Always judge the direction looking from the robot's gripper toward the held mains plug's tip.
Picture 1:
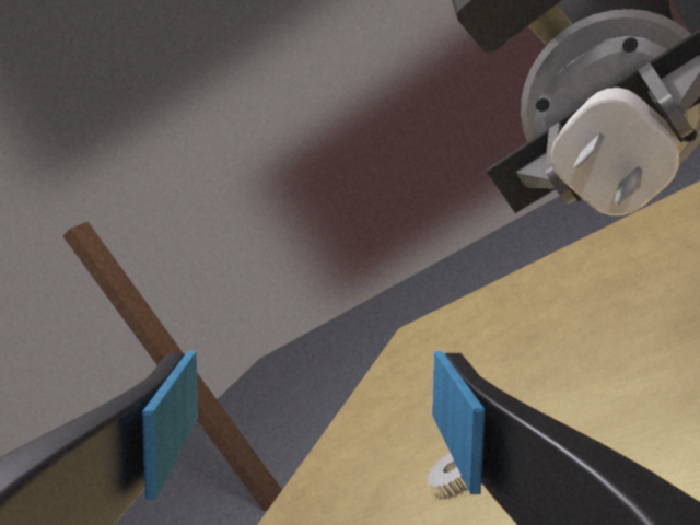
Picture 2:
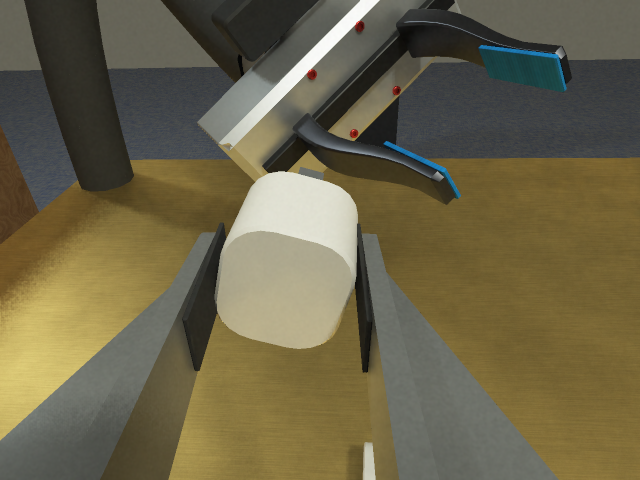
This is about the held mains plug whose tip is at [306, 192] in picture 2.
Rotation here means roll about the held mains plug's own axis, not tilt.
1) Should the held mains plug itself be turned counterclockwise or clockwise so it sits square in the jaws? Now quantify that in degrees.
counterclockwise, 14°
